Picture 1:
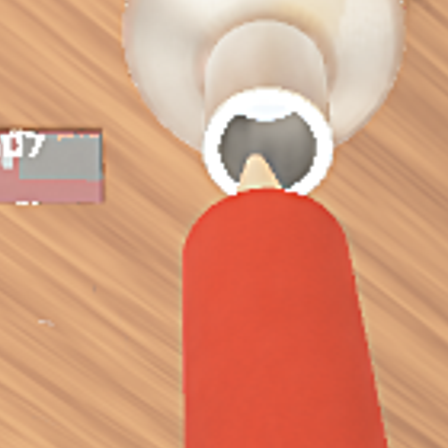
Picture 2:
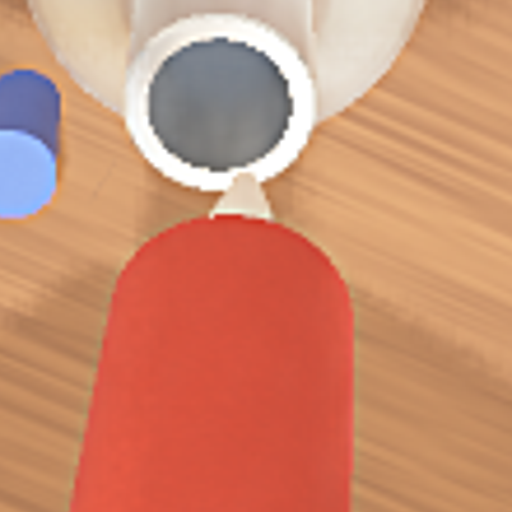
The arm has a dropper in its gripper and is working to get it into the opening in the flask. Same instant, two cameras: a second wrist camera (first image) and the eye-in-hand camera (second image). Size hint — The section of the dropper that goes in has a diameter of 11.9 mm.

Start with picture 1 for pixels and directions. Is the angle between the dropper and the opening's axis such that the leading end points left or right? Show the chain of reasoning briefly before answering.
Leading end at (255, 163)
50 mm back along its center line: (278, 386)
If it were straight, that would be at (259, 383)
The difference has a component of 19.3 px right
At about 9.9 px/mm, that's 19.3 / 9.9 = 1.9 mm
Its back end leans asin(1.9 / 50) = 2° that way, so its leading end points left
Answer: Left
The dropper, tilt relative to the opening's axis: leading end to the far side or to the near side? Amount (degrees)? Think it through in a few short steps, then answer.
If it were straight, the dropper would be seen about 26° from end-on
It's seen about 27° from end-on
Its back end leans 27 - 26 = 1° to the far side, so its leading end points to the near side
Answer: Near side, 1 deg
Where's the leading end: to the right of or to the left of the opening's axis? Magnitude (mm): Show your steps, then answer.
Leading end at (255, 163), opening at (267, 149)
Gap along the axis ≈ 10.8 mm
Pushed straight in, it lands at (255, 127)
Its miss has a component of 12.0 px left
Scale that way ≈ 7.37 px/mm
Offset = 12.0 / 7.37 = 1.6 mm
Answer: Left, 1.6 mm
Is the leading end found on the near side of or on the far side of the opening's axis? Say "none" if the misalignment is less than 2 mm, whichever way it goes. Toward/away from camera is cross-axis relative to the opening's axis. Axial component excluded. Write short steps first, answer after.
Picture 1: leading end at (255, 163), opening at (267, 149)
Picture 2: leading end at (245, 183), opening at (219, 105)
Let g be the gap along the axis, d the offset away from picture 1's camera, and s the offset to the right in picture 1
s ≈ -1.6 mm
In picture 1 it looks 1.8 mm out along the axis: 0.44 g + 0.9 d + 0.01 s = 1.8
In picture 2 it looks 6.8 mm out along the axis: 0.41 g - 0.87 d + 0.29 s = 6.8
Solving: g = 10.8 mm, d = -3.3 mm
Answer: Near side
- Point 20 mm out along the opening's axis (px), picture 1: (269, 219)
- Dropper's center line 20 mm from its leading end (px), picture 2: (234, 292)
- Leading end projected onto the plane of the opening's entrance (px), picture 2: (246, 132)
